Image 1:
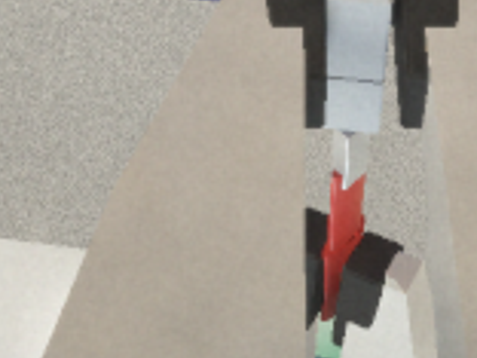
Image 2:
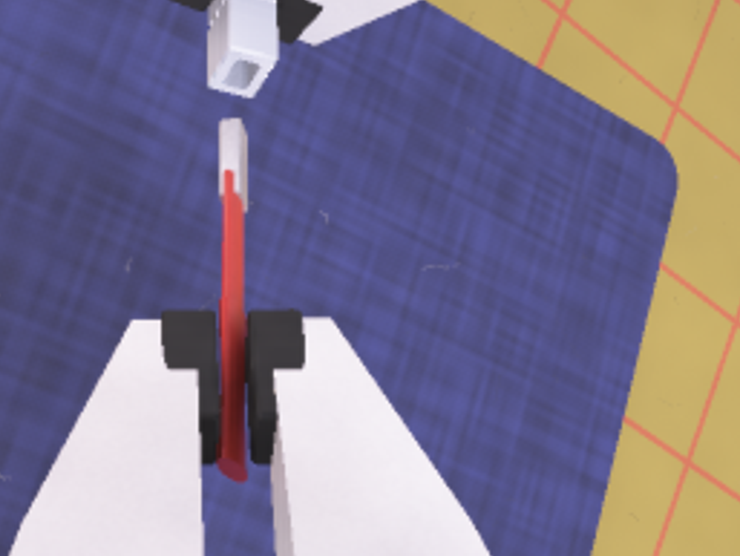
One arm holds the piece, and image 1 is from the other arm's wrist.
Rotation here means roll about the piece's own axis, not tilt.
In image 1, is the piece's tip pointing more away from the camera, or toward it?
toward
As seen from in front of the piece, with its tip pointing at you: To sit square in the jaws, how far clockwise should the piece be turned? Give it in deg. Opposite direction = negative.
-17
